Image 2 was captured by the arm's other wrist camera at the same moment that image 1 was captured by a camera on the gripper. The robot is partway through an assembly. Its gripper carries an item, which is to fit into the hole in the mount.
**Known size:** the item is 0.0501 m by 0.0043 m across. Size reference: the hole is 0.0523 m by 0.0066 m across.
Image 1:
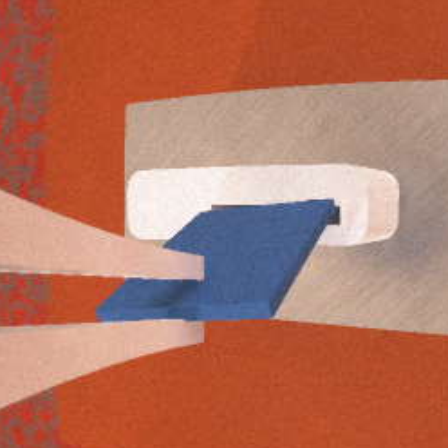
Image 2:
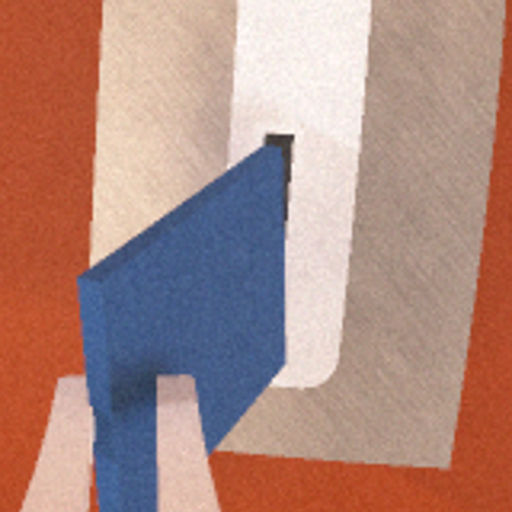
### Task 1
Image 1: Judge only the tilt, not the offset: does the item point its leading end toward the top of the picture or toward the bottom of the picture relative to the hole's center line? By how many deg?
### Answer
up, 19.6°
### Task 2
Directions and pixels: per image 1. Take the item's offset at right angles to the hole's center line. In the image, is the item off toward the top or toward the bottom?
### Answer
Top
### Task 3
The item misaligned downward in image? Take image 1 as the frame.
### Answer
No
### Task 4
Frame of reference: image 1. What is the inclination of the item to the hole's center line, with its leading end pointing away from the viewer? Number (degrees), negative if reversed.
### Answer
8.4
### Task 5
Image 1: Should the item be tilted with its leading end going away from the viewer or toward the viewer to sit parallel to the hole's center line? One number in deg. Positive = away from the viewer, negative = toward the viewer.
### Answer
-8.4
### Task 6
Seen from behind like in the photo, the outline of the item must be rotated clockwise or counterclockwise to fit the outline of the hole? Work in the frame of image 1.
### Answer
clockwise
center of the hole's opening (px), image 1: (272, 214)
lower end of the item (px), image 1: (265, 210)
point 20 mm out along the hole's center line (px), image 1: (244, 215)
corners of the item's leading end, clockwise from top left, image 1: (200, 211), (333, 198), (335, 210), (203, 222)
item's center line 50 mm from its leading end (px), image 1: (211, 272)
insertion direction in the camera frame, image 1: [0.33, -0.15, 0.93]
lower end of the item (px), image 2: (275, 258)
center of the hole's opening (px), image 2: (269, 252)
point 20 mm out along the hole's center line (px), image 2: (265, 277)
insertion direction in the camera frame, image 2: [0.14, -0.14, 0.98]
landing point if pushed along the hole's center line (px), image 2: (276, 252)
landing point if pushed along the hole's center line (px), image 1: (272, 210)
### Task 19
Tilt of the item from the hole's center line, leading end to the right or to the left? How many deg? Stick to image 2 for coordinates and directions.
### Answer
right, 19.7°
